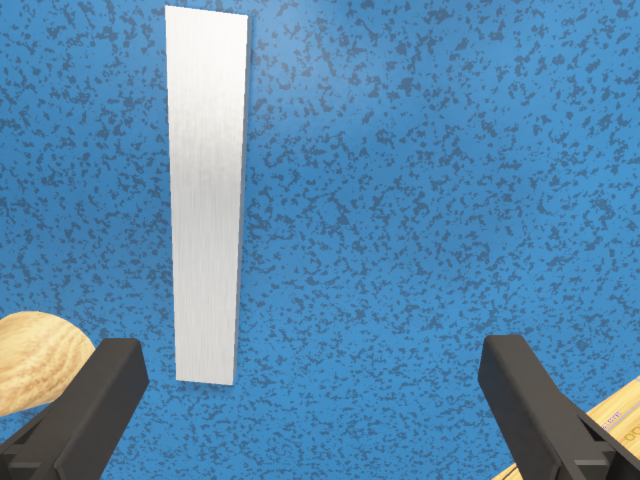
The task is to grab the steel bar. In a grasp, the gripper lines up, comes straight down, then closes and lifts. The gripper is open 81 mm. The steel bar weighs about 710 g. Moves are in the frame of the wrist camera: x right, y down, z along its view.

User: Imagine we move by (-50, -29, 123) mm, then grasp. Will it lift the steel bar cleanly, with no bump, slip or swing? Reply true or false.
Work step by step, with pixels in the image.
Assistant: Open fingertips: (144, 241) and (297, 240)
Their height above the table: 7 mm
Way in: clear.
The fingers overlap it by 6 mm from their tips.
Width at the pads: 34 mm
Once gripped, the pads press on it about 5° from head-on.
Weight: about 710 g
Center of mass: (208, 226), 9 mm horizontally from the middle of where it's gripped
The pads can hold that.
Answer: true

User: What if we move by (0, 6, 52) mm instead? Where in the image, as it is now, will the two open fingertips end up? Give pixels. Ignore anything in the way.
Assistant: (203, 336) and (426, 334)

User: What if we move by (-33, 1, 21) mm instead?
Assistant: (59, 344) and (337, 342)
